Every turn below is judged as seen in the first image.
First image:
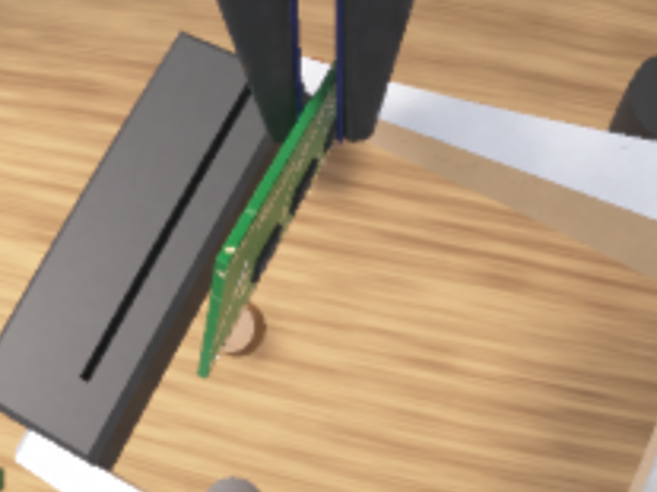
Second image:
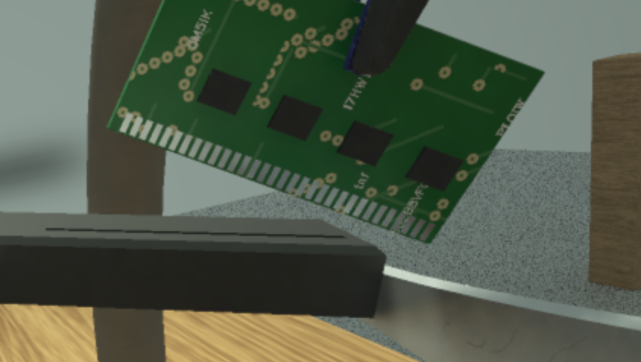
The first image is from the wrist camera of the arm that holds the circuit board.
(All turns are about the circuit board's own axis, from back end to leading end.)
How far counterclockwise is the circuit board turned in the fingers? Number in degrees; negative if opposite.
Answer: -24

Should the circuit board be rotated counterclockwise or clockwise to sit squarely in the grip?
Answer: counterclockwise
